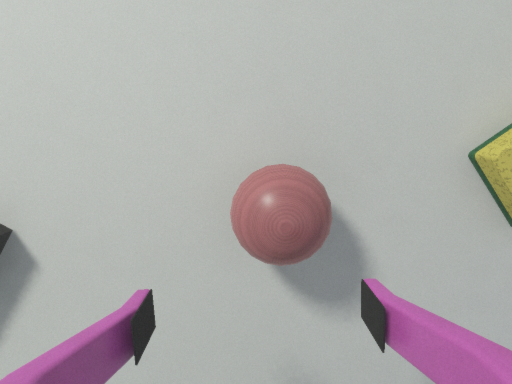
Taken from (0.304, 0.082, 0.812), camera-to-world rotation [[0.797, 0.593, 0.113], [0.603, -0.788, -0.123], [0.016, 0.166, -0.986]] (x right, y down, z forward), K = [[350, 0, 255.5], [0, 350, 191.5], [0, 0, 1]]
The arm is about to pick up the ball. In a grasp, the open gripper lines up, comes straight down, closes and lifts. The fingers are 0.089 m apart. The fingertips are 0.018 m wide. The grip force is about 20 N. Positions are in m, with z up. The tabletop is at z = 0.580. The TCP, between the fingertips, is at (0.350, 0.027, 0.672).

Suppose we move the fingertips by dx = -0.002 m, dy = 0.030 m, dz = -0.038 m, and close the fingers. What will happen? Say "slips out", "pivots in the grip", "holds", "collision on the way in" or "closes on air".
slips out

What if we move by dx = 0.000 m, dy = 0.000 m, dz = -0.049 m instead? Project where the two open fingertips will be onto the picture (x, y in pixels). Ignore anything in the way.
(177, 265) and (334, 258)

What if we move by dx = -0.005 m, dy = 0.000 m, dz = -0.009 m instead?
(149, 292) and (346, 282)

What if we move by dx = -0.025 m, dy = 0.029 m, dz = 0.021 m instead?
(126, 235) and (378, 223)
